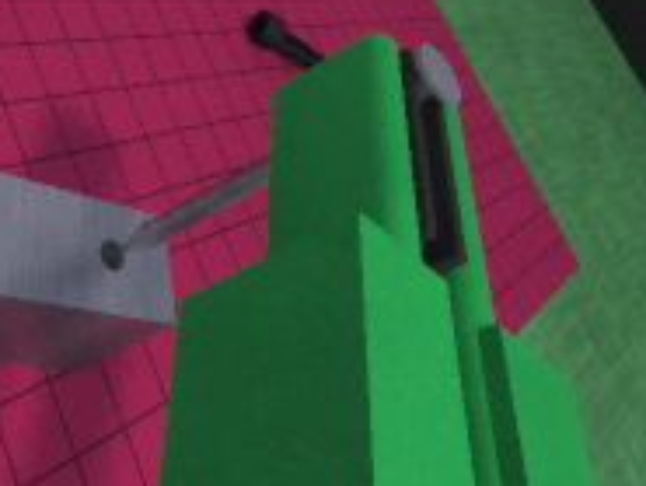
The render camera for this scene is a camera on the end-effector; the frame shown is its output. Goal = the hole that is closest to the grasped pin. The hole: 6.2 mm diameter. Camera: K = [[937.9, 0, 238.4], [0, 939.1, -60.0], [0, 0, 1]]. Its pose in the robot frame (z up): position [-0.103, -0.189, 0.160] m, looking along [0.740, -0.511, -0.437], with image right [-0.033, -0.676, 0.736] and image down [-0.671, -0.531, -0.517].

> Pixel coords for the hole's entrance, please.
(112, 255)
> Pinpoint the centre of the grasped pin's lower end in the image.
(119, 251)
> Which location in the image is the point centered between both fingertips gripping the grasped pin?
(364, 95)
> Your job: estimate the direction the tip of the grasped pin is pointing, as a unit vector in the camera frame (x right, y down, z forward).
[-0.73, 0.52, 0.44]
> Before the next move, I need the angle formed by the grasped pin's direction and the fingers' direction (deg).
90°
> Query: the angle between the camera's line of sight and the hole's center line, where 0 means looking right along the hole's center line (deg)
48°
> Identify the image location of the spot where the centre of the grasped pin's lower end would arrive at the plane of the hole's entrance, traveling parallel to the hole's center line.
(110, 256)
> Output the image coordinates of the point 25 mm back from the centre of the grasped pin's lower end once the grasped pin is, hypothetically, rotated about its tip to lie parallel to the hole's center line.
(215, 198)
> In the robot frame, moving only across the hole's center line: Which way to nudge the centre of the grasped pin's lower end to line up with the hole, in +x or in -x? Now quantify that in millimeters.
+x, 0.5 mm
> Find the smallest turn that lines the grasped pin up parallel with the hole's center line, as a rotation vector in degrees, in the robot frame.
[0, 0, 0]
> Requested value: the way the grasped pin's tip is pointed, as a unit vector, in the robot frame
[0.00, -0.01, -1.00]
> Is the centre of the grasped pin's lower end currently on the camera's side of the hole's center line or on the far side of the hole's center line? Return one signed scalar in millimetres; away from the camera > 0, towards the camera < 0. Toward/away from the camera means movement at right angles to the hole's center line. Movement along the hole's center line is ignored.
-0.6
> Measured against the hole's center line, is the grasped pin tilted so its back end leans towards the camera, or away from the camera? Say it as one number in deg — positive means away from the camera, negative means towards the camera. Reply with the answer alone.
0
